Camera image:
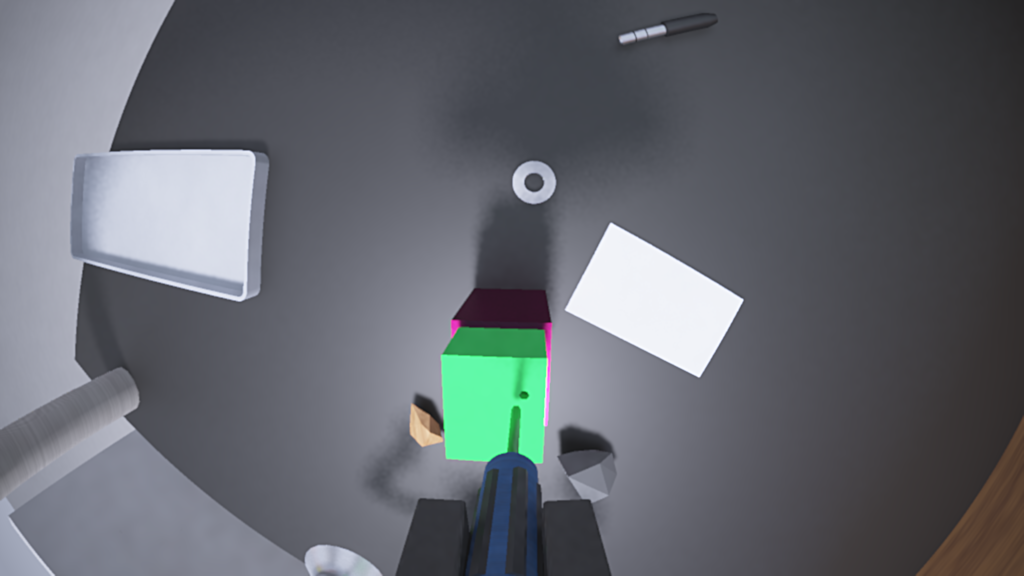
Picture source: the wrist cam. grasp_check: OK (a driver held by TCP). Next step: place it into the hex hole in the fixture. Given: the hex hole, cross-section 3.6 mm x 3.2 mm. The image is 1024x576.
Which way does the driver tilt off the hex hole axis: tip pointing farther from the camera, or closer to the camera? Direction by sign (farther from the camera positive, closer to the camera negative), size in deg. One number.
1
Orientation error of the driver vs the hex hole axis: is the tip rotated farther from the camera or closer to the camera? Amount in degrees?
1° farther
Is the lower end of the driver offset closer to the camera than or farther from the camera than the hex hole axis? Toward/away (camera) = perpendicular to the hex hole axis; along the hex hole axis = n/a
Farther
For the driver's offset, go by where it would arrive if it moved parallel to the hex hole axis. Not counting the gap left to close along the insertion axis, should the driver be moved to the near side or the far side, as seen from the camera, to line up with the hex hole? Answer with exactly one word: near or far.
near
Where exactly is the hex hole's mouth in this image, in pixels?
(524, 395)
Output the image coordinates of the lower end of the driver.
(516, 409)
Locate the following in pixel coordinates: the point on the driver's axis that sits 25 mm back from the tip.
(513, 448)
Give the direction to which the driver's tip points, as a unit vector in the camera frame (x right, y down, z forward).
[0.04, -0.16, 0.99]
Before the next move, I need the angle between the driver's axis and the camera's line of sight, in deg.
26
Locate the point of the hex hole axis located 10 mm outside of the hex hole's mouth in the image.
(523, 408)
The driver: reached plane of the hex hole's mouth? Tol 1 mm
No
